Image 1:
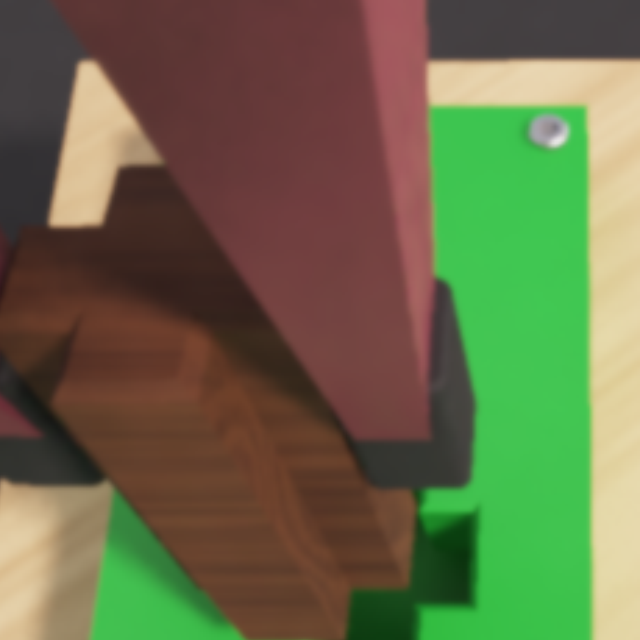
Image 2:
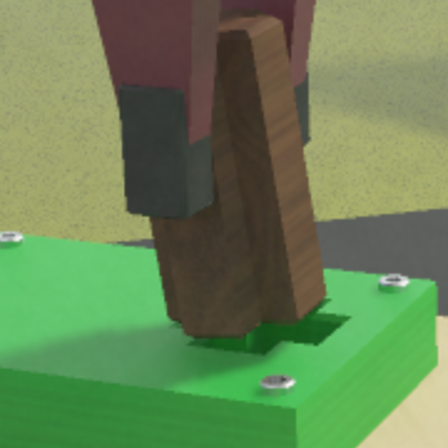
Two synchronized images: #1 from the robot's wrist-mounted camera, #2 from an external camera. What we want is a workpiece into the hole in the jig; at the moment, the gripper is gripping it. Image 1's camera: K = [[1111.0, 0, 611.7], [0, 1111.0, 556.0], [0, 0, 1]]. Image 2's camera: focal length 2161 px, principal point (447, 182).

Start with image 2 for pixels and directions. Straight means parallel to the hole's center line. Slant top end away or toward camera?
toward
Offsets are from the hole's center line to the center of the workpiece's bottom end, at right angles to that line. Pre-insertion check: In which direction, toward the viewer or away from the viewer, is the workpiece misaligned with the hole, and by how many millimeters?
Toward the viewer, 5.1 mm
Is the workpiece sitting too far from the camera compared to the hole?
No
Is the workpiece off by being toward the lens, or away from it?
Toward the lens, 5.1 mm.
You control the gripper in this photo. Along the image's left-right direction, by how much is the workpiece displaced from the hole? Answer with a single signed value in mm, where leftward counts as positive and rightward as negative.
+1.9 mm
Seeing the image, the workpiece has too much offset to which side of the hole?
The left
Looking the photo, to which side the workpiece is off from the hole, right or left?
Left
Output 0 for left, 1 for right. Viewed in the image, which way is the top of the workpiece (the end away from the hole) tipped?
0
